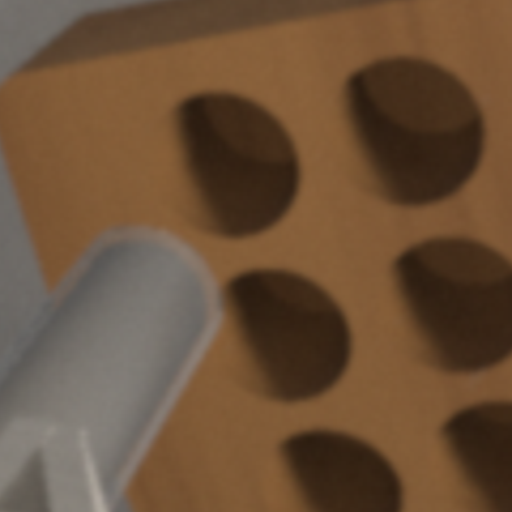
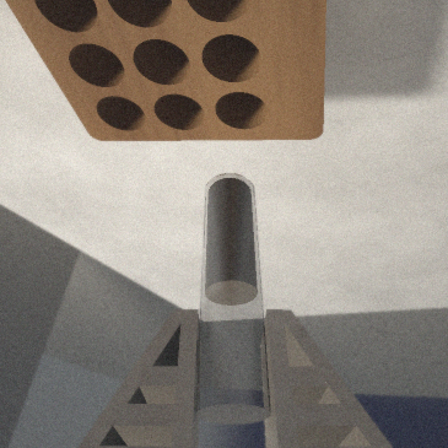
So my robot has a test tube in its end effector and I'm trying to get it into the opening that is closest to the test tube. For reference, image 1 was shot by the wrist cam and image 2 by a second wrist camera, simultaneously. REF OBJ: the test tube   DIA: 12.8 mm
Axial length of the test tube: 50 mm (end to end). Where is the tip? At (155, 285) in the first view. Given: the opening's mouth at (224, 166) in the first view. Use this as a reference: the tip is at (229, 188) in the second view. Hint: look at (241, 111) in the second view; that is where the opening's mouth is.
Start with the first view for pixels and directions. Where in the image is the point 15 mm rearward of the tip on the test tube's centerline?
(87, 385)
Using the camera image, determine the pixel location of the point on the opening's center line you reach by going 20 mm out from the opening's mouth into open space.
(175, 243)
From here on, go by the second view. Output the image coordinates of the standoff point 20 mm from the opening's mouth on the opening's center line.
(233, 165)
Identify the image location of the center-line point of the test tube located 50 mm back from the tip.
(233, 411)
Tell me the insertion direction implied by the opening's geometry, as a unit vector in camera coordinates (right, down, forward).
[0.13, -0.78, 0.61]
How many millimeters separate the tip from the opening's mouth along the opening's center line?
28 mm
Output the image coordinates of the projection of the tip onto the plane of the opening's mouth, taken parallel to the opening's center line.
(241, 109)
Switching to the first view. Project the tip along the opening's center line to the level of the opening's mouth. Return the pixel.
(226, 172)
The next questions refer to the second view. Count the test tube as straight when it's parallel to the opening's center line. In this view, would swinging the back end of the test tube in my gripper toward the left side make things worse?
No
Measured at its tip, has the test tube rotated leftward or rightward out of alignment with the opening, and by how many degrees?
Leftward, 7°
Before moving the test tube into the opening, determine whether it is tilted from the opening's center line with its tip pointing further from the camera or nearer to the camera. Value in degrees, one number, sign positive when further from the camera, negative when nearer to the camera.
8
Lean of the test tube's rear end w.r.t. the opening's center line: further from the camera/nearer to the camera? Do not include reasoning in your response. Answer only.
nearer
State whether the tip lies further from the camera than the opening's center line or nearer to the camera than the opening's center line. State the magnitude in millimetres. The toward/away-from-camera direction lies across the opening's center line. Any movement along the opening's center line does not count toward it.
nearer, 1 mm
